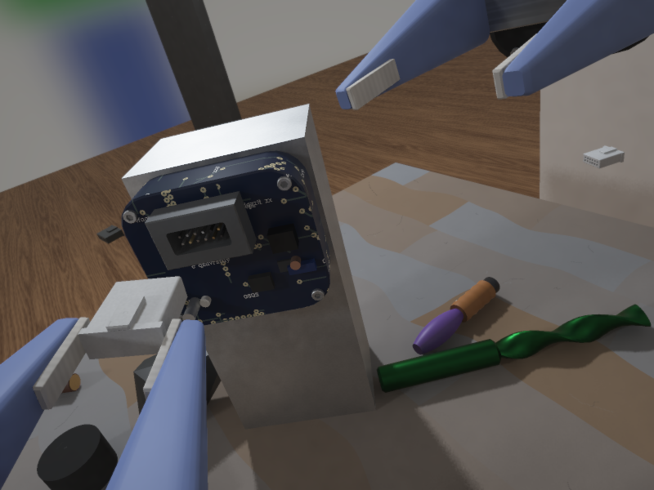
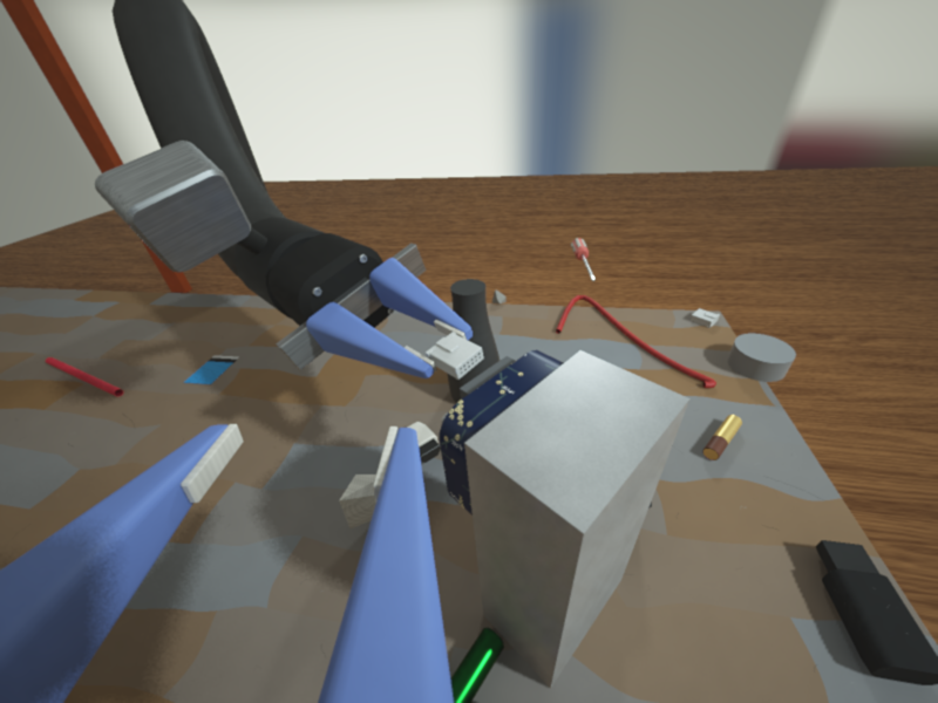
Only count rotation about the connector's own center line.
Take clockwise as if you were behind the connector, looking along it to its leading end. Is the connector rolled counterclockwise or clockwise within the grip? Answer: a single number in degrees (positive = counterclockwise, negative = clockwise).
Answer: 7

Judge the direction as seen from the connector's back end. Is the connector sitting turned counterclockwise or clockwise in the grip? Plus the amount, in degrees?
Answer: Counterclockwise, 7°

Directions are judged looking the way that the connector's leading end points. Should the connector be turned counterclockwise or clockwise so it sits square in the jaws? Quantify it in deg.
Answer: Clockwise, 7°

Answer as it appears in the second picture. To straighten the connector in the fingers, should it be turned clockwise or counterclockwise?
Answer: Counterclockwise
